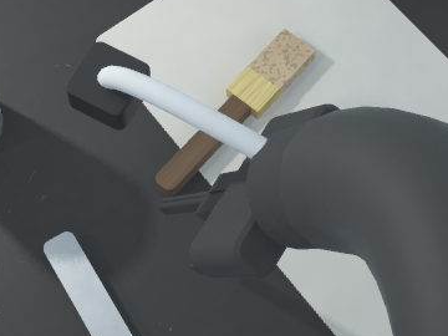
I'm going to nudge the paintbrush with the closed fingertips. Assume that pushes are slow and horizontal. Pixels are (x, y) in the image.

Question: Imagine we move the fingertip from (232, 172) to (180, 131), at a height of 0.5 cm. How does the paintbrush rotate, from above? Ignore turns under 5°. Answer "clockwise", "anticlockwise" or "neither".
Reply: clockwise
